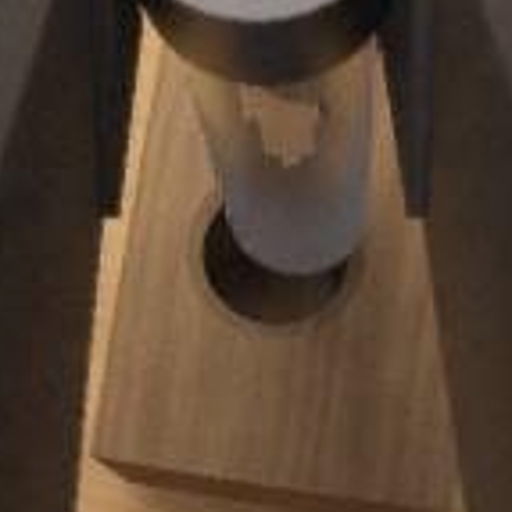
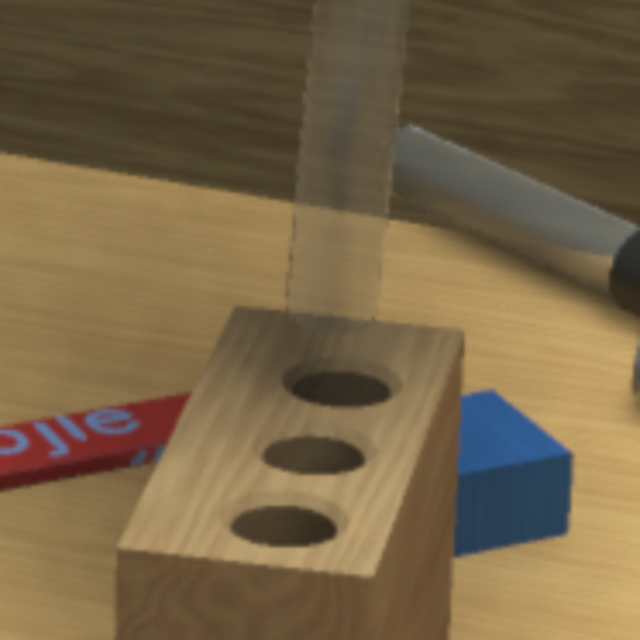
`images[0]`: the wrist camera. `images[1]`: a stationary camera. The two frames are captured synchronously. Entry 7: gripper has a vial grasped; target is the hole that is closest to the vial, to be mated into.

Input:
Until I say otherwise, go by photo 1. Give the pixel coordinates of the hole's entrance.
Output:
(275, 251)
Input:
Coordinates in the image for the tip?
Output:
(298, 206)
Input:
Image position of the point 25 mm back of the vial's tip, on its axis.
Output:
(288, 130)
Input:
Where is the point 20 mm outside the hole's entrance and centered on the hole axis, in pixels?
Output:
(278, 210)
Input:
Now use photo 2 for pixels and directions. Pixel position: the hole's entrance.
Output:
(341, 382)
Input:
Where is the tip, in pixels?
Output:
(330, 315)
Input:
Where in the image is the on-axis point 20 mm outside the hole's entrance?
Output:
(347, 246)
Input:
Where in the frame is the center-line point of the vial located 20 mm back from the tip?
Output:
(344, 180)
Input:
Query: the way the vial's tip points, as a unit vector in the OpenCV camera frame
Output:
[-0.09, 0.92, 0.37]
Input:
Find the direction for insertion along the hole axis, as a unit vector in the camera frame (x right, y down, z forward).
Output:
[-0.04, 0.94, 0.34]
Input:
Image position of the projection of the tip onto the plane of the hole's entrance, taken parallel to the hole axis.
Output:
(327, 388)
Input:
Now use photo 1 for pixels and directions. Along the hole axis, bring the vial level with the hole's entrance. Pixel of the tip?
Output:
(296, 228)
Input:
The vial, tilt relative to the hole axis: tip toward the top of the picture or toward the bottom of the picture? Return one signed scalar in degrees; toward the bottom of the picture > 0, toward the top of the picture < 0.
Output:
+2
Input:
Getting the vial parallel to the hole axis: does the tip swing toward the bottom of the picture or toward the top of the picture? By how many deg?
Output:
2° up
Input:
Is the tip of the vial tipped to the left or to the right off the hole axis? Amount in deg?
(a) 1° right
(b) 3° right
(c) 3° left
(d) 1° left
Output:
b
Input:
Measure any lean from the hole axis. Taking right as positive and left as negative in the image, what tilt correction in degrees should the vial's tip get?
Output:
-3°
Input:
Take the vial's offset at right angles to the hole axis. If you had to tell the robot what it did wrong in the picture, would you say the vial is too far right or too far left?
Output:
I'd say it's too far right.
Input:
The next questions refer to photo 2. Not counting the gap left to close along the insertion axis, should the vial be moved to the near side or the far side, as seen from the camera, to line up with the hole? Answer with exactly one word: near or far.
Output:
far
